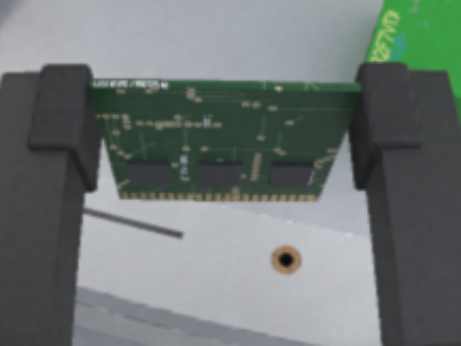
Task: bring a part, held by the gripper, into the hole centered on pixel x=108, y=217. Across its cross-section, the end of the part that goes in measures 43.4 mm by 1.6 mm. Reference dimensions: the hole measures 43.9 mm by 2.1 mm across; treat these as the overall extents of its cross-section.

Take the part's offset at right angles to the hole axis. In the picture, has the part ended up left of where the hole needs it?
No
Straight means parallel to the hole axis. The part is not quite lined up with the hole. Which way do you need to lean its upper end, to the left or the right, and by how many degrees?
To the left, 2°
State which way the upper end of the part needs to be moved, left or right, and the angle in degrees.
Left, 2 degrees
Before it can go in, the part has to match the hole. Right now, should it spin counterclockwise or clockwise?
clockwise
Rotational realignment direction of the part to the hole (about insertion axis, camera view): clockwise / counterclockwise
clockwise
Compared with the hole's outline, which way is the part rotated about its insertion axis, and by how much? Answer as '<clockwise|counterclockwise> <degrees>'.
counterclockwise 15
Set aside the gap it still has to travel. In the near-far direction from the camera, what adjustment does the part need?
Move it farther from the camera.
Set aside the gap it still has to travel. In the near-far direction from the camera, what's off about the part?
It's too near the camera.
